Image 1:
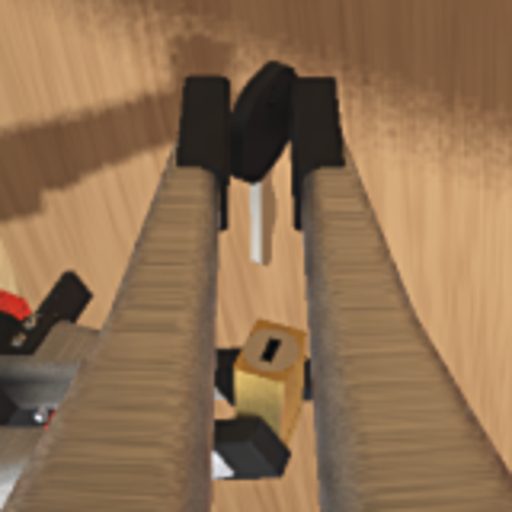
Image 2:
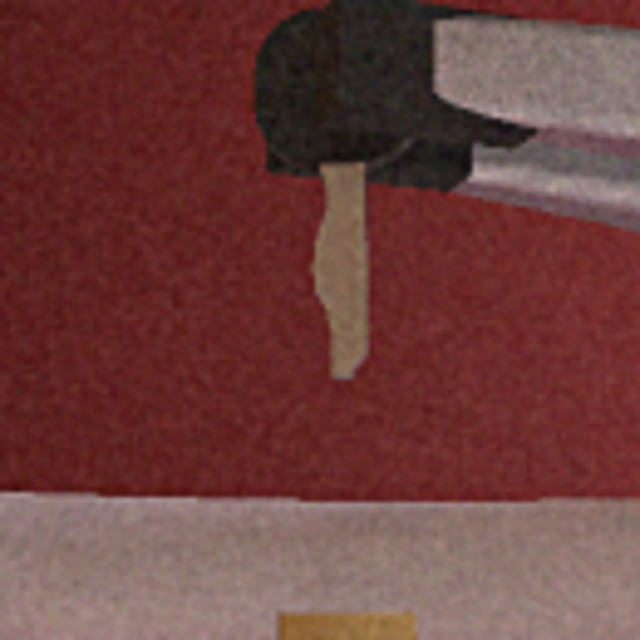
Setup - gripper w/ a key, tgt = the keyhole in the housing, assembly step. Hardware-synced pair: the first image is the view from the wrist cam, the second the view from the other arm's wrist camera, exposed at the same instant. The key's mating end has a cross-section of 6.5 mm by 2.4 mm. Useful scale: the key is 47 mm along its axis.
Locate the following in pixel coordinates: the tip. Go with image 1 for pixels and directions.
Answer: [263, 262]
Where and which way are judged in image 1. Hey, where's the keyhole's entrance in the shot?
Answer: [270, 350]
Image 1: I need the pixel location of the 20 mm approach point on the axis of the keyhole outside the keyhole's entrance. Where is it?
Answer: [272, 293]
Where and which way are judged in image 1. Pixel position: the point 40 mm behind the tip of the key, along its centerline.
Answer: [263, 109]
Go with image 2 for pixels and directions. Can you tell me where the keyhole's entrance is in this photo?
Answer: [347, 614]
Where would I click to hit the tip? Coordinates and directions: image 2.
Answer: [341, 376]
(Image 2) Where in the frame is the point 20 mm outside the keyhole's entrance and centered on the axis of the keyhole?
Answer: [347, 448]
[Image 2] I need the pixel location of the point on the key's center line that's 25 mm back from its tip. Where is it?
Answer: [340, 177]
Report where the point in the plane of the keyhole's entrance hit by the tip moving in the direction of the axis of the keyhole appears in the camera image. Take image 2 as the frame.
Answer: [342, 613]
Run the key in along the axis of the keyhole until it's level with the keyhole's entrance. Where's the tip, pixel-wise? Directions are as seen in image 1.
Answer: [262, 345]
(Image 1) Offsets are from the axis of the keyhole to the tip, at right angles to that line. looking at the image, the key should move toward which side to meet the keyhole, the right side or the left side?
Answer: the right side
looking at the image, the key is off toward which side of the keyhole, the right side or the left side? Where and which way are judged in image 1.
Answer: the left side
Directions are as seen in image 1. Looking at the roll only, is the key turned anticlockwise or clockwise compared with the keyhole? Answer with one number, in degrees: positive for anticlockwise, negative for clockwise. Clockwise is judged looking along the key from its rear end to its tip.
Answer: -8
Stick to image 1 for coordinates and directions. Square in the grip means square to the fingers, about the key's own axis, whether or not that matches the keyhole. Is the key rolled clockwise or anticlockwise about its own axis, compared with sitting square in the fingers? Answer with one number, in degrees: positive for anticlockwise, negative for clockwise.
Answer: -29
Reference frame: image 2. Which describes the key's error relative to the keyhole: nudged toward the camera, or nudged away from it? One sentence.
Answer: It's nudged toward the camera.
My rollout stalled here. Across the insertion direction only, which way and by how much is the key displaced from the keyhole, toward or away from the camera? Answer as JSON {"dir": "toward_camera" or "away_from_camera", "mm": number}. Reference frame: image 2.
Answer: {"dir": "toward_camera", "mm": 2.2}
